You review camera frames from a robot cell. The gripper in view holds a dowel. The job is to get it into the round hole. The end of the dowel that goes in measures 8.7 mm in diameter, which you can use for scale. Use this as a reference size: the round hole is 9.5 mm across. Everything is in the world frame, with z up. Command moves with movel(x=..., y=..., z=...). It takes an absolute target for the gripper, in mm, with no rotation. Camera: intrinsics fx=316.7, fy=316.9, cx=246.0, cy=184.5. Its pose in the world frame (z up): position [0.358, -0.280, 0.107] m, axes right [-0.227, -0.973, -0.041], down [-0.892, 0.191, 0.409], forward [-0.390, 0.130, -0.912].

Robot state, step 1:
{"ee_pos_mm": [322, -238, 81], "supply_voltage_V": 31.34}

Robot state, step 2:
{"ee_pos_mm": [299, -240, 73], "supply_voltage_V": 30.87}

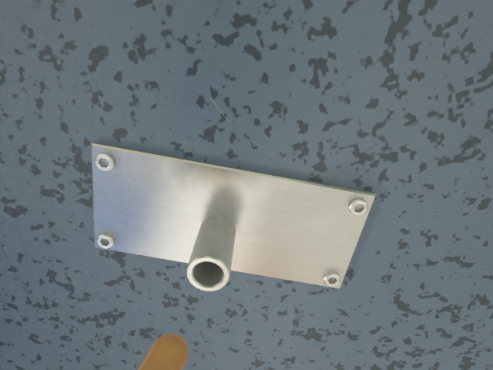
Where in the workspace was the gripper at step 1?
[322, -238, 81]

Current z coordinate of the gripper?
73 mm

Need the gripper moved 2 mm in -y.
movel(x=299, y=-242, z=73)
